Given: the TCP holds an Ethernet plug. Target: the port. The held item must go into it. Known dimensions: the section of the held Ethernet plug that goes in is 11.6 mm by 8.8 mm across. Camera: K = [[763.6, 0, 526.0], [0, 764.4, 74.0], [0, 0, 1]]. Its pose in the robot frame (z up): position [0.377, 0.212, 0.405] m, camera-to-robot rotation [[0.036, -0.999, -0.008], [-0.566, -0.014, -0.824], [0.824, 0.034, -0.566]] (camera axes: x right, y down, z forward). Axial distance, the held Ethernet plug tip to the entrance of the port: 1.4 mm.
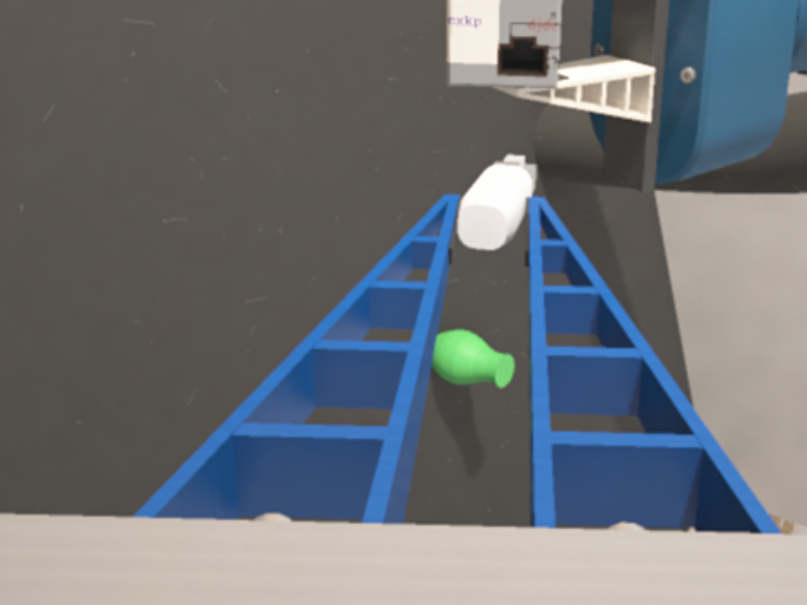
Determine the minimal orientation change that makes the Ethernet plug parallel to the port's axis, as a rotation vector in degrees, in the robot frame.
[9, -2, 6]
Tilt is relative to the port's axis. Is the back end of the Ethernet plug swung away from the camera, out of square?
No
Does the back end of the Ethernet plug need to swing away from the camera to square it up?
Yes
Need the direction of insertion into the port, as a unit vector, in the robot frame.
[0.24, -0.79, -0.56]
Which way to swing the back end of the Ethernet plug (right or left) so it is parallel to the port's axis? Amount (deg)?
right, 9°
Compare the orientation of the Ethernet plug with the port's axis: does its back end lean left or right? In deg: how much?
left, 9°
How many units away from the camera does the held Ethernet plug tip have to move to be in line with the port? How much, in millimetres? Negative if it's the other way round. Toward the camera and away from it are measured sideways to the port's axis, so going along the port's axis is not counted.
-33.2
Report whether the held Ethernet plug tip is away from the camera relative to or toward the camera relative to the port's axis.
away
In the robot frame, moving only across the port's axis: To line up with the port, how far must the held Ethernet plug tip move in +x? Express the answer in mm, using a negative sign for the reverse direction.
32.3
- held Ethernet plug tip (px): [515, 174]
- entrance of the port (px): [522, 60]
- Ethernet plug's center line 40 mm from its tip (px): [487, 218]
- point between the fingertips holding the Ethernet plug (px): [494, 203]
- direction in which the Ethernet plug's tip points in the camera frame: [0.15, -0.13, 0.98]
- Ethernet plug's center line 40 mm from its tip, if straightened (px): [513, 238]
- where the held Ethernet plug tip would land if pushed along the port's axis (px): [515, 172]
